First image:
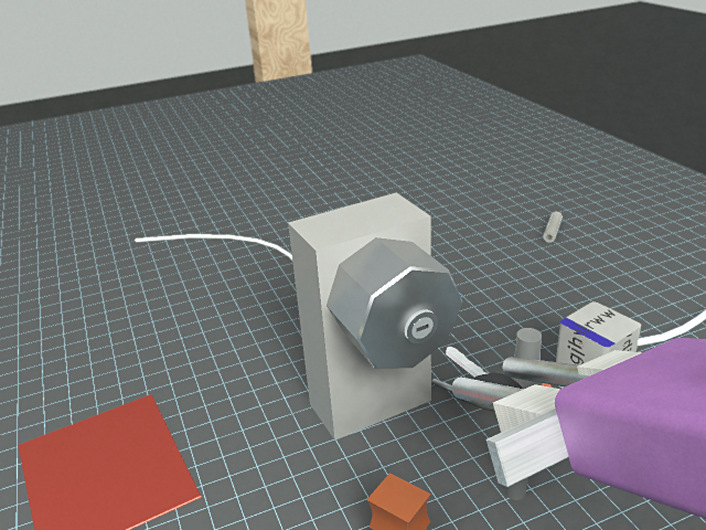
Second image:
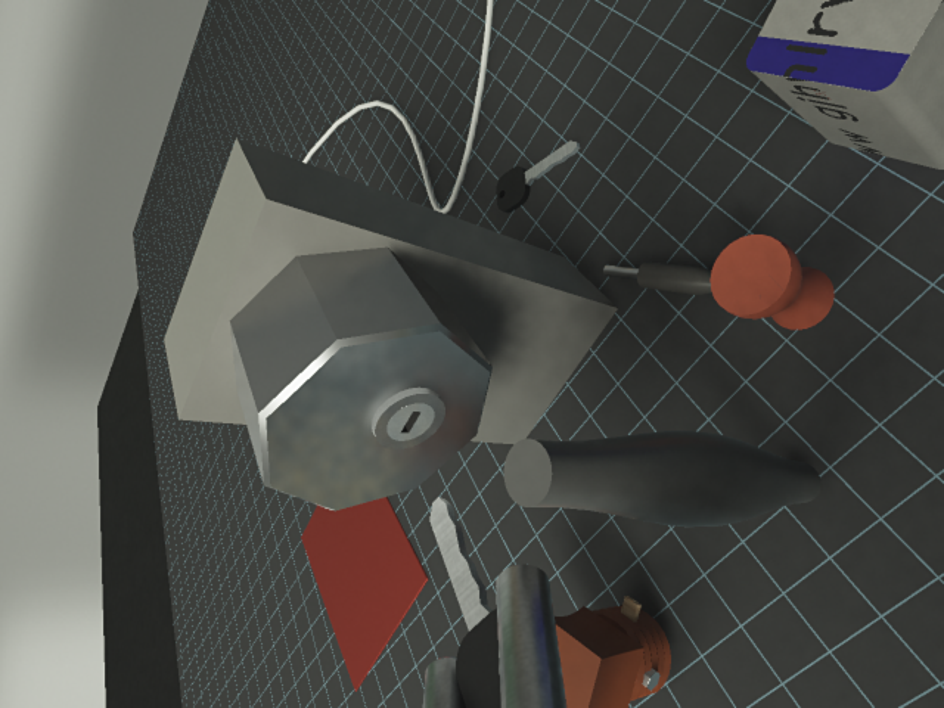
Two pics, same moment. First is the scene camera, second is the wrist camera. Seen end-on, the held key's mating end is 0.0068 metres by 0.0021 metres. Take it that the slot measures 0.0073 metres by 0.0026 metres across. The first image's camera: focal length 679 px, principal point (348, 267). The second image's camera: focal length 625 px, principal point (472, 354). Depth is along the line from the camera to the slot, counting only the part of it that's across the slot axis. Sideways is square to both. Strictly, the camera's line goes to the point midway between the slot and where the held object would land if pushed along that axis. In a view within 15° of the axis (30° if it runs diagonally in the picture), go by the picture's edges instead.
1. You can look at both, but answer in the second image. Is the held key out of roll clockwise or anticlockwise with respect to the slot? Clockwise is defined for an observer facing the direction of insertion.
Clockwise
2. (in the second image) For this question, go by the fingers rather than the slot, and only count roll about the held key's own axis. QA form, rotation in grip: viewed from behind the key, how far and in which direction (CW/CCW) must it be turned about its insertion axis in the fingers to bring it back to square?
12° CCW
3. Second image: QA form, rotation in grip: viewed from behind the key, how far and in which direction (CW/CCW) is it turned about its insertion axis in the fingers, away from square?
12° CW
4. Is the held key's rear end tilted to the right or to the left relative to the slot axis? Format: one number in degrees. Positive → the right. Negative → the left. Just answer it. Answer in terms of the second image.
-5
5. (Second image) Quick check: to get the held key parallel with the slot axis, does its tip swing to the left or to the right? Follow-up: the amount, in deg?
5 degrees left
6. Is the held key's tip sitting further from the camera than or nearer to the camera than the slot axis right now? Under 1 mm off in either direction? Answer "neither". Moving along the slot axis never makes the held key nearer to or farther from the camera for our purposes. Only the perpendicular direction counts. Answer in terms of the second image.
Nearer
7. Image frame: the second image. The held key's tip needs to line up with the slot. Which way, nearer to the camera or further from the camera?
Further
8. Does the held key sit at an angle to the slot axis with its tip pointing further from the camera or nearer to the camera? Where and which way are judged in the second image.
Further
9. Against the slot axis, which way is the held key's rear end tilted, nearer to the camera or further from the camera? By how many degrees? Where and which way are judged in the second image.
5 degrees nearer
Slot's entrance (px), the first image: (422, 327)
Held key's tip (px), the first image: (448, 348)
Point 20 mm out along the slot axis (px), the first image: (444, 348)
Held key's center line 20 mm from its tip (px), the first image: (472, 367)
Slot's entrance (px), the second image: (410, 422)
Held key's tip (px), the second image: (438, 500)
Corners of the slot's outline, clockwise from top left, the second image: (413, 411), (421, 412), (408, 433), (400, 432)
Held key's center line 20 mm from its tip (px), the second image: (468, 578)
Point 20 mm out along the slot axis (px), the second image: (443, 481)
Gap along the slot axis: 25 mm
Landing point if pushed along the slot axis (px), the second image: (398, 423)
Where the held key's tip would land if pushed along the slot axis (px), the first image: (421, 323)
